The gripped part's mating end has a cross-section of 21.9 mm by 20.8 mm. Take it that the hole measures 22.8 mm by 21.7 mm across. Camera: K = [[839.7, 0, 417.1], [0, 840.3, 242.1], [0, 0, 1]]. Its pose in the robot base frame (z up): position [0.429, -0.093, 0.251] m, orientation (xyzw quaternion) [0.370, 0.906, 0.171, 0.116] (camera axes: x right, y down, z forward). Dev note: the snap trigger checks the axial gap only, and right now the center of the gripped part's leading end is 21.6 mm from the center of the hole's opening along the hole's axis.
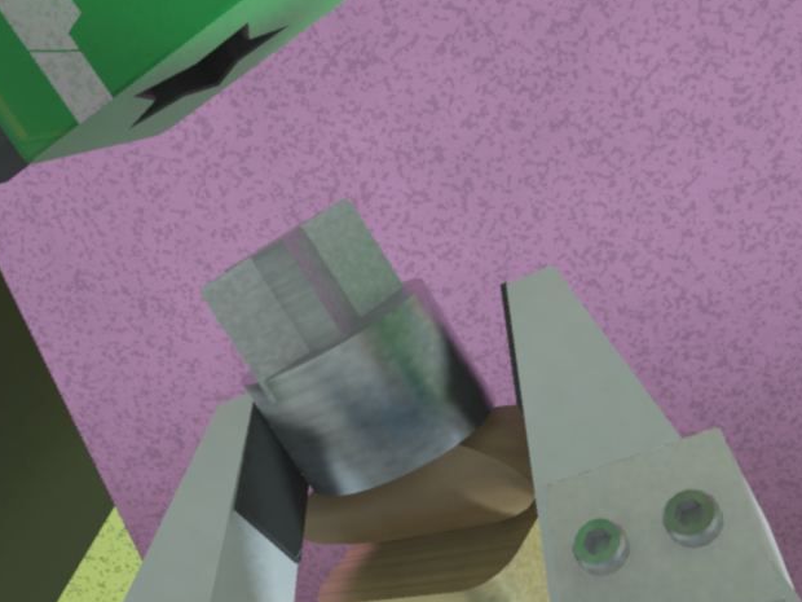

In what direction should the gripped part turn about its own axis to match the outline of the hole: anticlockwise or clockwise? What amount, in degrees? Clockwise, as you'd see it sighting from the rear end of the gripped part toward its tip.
25 deg clockwise
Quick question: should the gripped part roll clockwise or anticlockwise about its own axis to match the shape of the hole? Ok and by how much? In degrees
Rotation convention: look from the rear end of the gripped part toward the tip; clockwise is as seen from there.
25 deg clockwise
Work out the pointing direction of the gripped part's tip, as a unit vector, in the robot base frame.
[-0.21, -0.96, -0.18]
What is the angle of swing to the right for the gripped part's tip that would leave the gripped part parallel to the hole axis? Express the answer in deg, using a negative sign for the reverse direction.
-2
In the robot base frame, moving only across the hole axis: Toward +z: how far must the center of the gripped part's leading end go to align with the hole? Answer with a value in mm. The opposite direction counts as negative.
1.6
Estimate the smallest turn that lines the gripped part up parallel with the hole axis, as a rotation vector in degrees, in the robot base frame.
[0, 0, 2]
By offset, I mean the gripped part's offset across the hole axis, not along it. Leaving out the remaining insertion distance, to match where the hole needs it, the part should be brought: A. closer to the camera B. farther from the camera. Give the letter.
A
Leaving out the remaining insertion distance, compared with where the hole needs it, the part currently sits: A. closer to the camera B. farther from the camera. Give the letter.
B
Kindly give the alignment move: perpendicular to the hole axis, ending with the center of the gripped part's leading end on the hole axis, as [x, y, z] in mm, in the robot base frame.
[-6.2, 0.8, 1.6]
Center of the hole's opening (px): (204, 72)
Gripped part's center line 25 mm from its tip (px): (374, 403)
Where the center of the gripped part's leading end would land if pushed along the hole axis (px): (173, 99)
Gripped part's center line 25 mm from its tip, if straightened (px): (379, 401)
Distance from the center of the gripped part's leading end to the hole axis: 6.4 mm
